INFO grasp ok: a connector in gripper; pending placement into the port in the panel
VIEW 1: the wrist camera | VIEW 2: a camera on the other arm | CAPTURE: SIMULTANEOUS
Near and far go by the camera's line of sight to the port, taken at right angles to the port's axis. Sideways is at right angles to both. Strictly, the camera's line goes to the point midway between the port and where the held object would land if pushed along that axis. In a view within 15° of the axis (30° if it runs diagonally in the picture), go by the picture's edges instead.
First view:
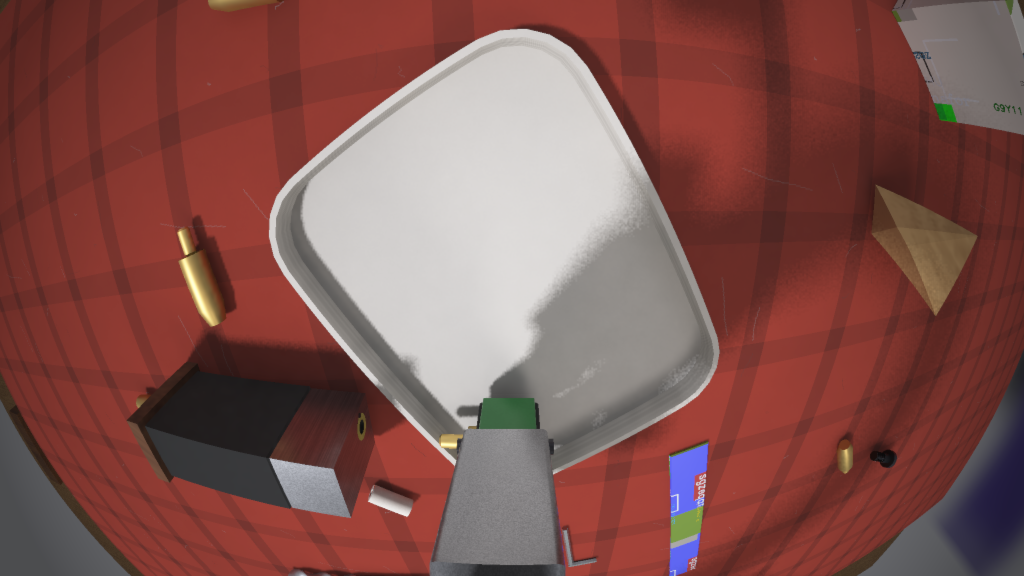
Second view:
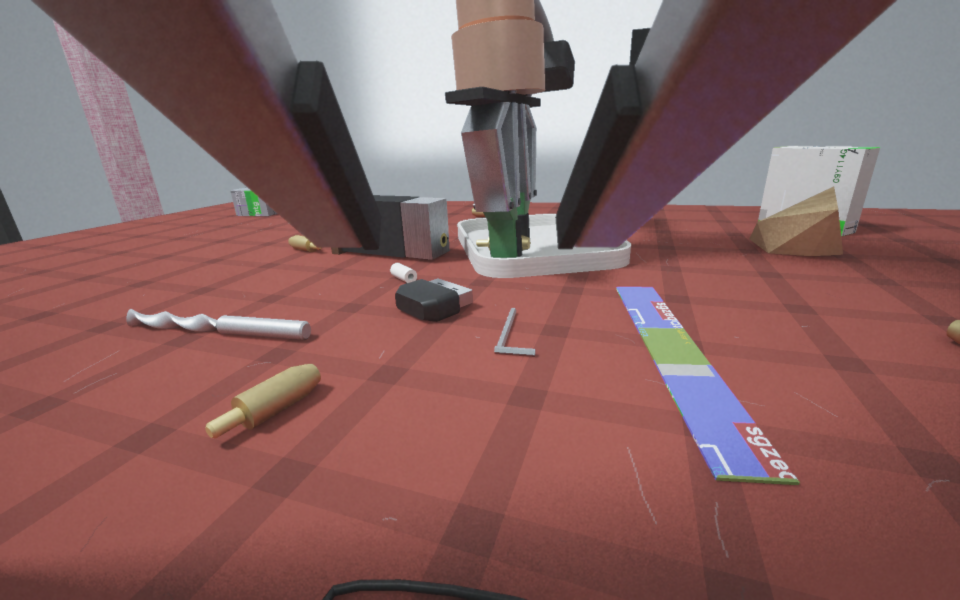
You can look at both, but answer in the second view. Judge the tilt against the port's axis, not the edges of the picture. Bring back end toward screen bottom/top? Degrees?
Toward screen bottom, 4°
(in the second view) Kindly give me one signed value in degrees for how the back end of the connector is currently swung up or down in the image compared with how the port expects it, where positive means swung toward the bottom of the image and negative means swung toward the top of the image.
-4°
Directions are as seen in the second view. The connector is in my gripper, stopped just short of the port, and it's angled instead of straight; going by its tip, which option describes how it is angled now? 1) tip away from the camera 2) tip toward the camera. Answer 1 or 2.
2
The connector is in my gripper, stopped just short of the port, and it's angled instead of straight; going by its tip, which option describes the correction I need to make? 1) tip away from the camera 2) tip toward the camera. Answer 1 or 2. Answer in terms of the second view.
1
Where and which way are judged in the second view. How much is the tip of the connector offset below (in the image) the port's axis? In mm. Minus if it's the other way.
0.4
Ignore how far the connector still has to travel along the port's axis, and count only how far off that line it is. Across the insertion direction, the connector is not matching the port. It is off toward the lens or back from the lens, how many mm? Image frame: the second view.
Toward the lens, 3.9 mm.
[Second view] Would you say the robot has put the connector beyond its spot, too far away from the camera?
No
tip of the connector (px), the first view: x=440, y=440
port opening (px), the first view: x=361, y=426
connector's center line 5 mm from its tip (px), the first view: x=453, y=441
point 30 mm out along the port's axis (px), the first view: x=438, y=432
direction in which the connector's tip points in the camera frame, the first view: [-1.00, 0.01, 0.02]
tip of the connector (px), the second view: x=476, y=243
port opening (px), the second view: x=443, y=239
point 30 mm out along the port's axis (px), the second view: x=478, y=242
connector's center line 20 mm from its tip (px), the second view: x=502, y=243
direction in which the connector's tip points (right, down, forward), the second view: [-0.92, -0.05, 0.38]
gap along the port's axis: 30.6 mm
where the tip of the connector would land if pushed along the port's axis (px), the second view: x=441, y=240
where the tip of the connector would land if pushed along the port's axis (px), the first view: x=362, y=435
